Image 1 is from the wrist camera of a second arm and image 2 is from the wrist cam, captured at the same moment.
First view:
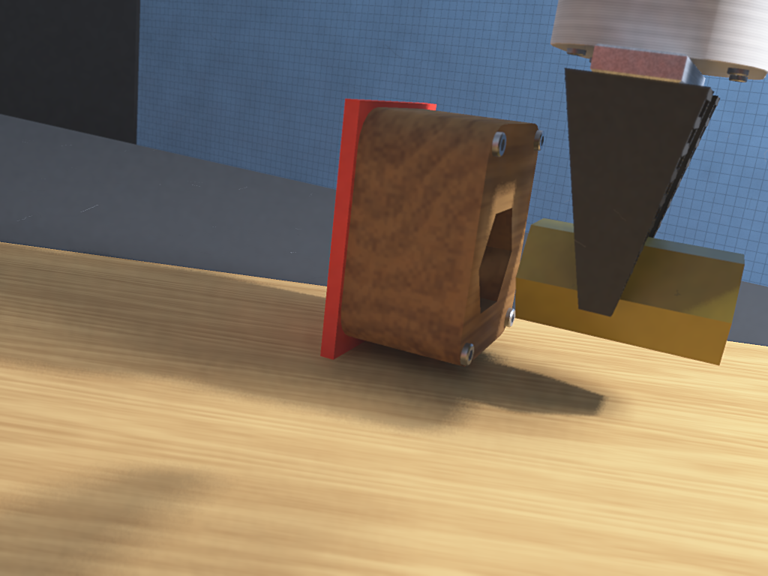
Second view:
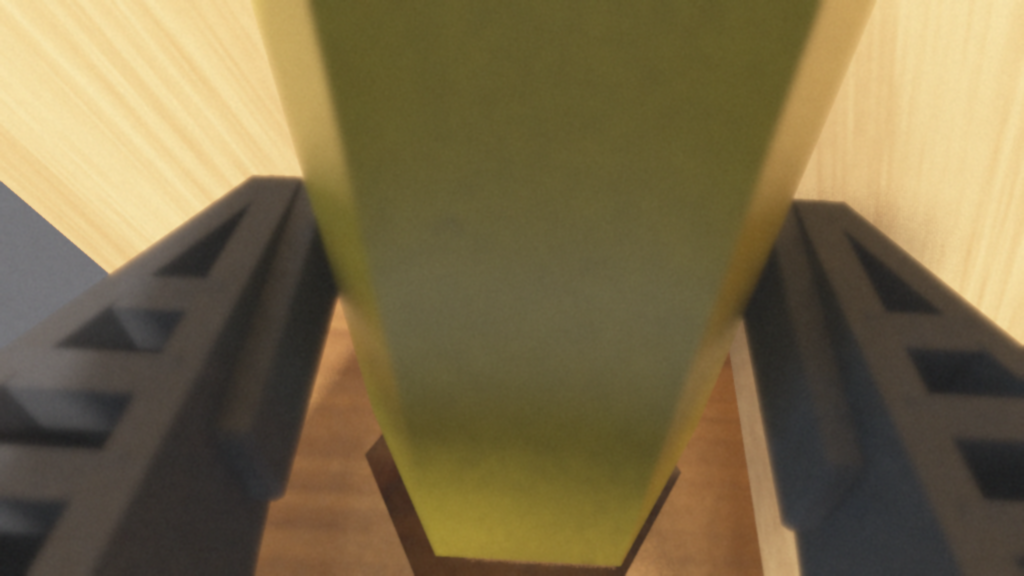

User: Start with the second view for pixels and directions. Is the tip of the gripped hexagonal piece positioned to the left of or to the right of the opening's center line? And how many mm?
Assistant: Right, 1.0 mm
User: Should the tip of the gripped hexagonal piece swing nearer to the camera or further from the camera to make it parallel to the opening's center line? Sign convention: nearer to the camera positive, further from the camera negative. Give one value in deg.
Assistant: -0.1
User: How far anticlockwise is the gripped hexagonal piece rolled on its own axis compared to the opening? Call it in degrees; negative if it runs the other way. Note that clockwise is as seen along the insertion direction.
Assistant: 0.0
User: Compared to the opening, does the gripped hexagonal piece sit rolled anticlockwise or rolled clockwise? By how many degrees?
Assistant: 0.0°
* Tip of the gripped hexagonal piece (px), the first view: (529, 267)
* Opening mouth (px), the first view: (496, 259)
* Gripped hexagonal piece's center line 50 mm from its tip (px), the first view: (700, 302)
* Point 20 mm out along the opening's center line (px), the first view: (559, 272)
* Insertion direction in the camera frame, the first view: [-0.90, -0.21, 0.38]
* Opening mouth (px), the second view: (522, 463)
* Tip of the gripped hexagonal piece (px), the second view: (533, 418)
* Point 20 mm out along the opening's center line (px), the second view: (526, 370)
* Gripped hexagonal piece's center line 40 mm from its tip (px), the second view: (550, 98)
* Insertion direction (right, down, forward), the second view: [-0.01, 0.62, 0.78]
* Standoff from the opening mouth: 11.0 mm
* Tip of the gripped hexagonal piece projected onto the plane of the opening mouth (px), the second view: (530, 464)
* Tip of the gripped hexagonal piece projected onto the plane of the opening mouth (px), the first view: (495, 260)
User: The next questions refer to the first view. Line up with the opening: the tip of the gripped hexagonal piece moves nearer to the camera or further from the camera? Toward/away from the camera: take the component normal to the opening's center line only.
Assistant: Further
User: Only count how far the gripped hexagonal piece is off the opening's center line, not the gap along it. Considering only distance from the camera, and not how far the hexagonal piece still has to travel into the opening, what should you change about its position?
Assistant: Move it farther from the camera
